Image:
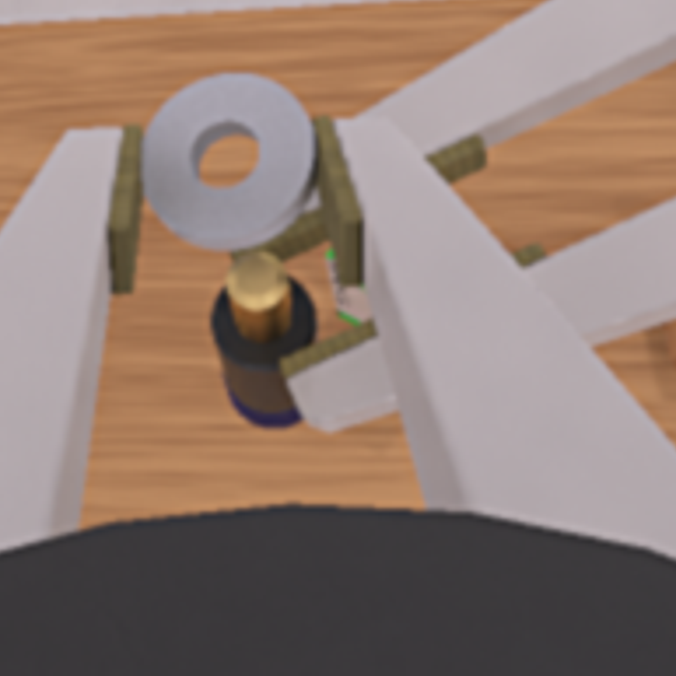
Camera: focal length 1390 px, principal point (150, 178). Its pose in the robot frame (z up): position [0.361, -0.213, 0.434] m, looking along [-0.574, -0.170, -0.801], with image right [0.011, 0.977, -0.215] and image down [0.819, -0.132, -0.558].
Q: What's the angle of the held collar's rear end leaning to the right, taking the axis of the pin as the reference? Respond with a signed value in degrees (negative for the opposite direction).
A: -11
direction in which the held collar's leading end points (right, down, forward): [0.31, 0.38, 0.87]
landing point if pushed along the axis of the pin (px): (235, 181)
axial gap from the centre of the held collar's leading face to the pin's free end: 0.4 cm
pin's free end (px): (256, 277)
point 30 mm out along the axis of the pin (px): (239, 179)
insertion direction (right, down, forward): [0.13, 0.40, 0.91]
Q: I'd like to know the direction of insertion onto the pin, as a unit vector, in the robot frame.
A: [-0.19, -0.08, -0.98]
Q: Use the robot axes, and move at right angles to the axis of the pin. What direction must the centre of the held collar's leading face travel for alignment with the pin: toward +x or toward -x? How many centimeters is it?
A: 1.3 cm +x
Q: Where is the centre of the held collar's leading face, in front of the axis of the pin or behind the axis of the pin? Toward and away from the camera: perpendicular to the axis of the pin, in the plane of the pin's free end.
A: behind
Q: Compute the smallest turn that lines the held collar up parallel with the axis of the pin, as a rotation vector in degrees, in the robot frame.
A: [-11, 0, 2]
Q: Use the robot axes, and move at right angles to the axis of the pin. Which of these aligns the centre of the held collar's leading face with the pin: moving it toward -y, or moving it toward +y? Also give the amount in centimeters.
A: 0.2 cm +y
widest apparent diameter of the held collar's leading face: 177 px
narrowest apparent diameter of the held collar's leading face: 156 px
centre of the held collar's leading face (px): (233, 167)
